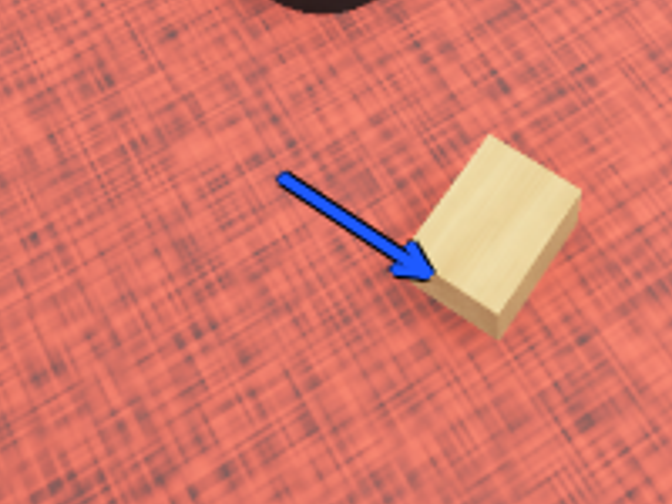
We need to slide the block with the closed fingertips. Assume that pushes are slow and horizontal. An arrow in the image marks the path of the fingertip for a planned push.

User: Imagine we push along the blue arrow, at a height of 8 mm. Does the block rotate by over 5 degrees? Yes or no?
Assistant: Yes
